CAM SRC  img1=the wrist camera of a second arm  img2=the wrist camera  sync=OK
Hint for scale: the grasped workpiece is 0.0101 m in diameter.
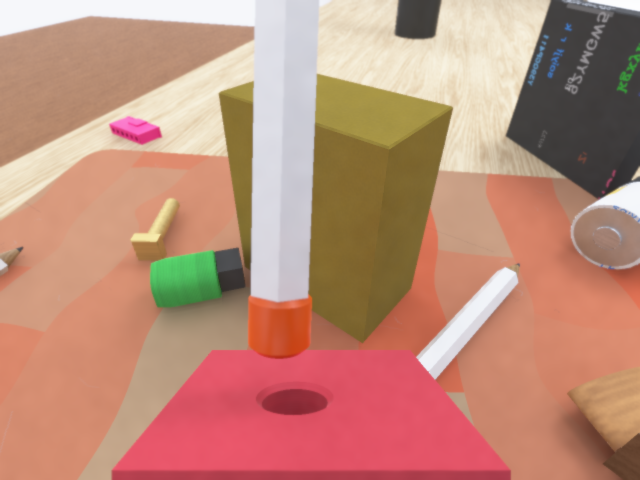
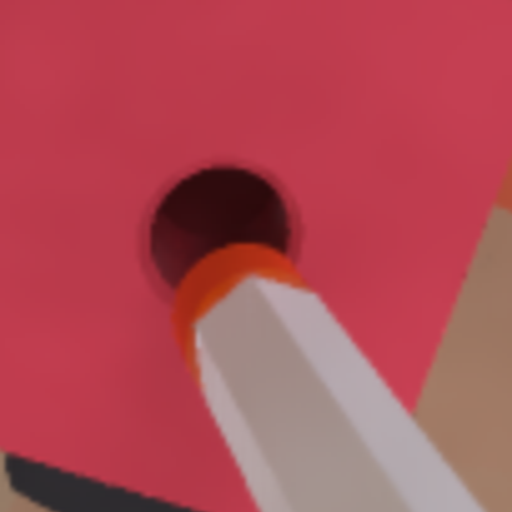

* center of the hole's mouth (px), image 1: (294, 396)
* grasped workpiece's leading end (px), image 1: (279, 347)
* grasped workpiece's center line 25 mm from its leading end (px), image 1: (283, 193)
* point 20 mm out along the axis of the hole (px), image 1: (294, 278)
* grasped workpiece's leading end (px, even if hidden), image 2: (237, 307)
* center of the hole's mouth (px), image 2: (220, 238)
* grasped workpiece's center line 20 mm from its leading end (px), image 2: (290, 391)
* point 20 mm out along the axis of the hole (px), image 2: (227, 307)
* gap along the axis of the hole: 9.0 mm
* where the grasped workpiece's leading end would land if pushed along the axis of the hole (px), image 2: (233, 275)
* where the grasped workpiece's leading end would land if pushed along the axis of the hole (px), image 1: (279, 402)
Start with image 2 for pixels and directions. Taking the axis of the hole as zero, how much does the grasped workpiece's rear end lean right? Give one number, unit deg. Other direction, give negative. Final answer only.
+8
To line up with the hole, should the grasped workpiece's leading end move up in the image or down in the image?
up
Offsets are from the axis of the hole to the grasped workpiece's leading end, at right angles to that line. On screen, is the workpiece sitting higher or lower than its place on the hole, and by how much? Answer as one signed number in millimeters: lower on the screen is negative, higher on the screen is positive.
-3.1 mm
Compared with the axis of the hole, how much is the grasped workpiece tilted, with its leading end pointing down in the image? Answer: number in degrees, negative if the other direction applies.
-1
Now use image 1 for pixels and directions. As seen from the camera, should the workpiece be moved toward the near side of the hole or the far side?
far
